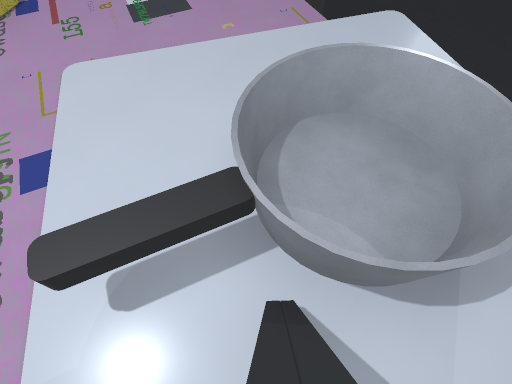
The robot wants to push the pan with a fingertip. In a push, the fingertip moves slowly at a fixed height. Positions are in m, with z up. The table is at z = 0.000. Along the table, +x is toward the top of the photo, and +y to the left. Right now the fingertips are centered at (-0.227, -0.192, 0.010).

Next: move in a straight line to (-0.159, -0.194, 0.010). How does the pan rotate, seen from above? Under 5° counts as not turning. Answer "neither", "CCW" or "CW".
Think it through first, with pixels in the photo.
The push goes from (279, 305) to (277, 193).
In the photo, it goes mostly up.
The center of mass is at (353, 169). Projected to the push's height, it's at (350, 177).
The push's line passes left of the center of mass.
Pushing up, left of the center of mass, turns it clockwise.
Answer: CW
